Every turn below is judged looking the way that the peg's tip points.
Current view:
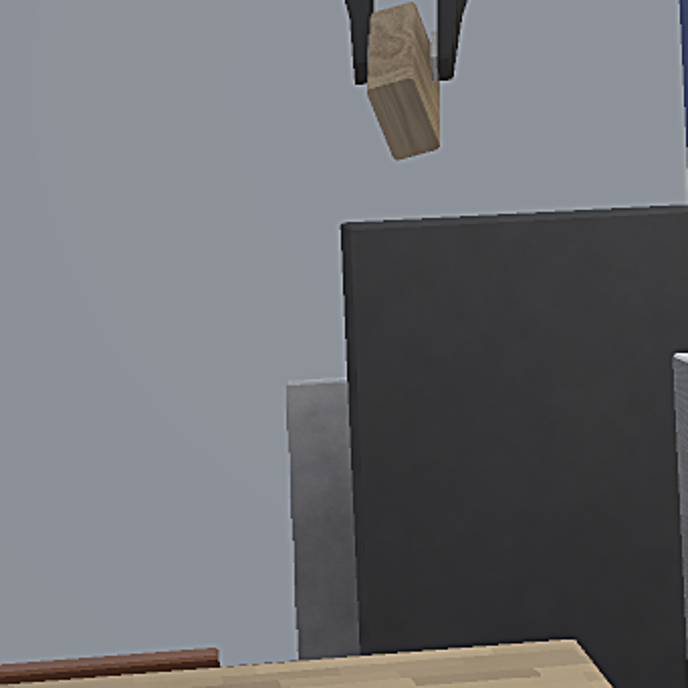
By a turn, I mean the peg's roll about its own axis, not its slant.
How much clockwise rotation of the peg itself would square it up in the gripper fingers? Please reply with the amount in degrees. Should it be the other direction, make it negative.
-15
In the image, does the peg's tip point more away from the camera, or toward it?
toward
